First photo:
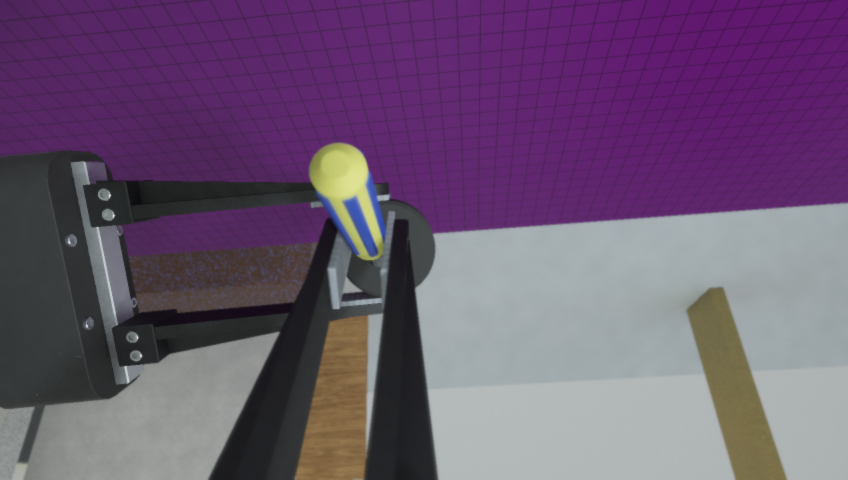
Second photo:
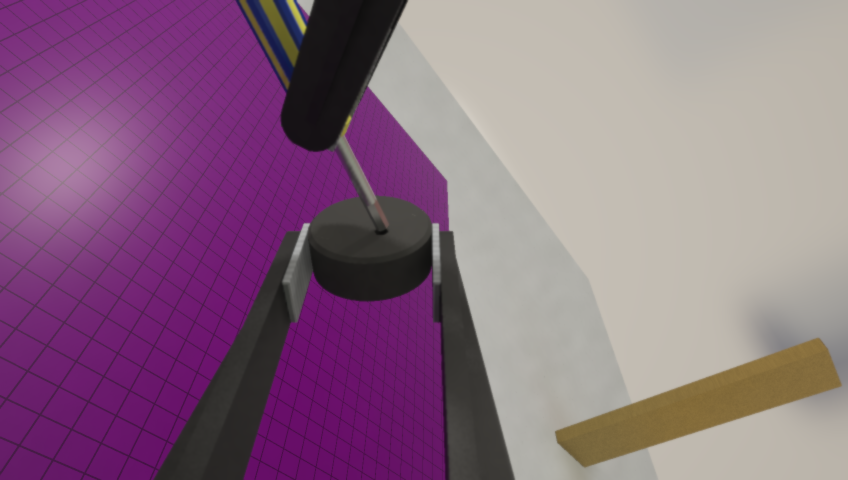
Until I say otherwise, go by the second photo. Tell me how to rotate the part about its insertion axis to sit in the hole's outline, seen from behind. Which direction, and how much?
Clockwise, 15.8 degrees
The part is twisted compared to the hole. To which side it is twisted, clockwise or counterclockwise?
Counterclockwise
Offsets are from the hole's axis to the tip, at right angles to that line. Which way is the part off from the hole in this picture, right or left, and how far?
Right, 1 mm
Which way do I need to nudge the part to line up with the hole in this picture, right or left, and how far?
Left, 1 mm
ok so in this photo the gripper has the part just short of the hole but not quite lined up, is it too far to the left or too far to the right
too far to the right
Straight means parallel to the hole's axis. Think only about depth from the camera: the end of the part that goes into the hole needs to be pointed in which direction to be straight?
Away from the camera
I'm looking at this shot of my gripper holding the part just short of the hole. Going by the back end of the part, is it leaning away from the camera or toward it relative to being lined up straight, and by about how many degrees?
Away from the camera, 3.2°
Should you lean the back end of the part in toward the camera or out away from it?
toward
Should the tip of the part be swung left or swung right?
It should be swung left.
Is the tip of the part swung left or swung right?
It's swung right.
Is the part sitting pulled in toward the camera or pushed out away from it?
Pushed out away from the camera, 1 mm.
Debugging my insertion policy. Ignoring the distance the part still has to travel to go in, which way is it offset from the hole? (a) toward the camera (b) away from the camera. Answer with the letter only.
b
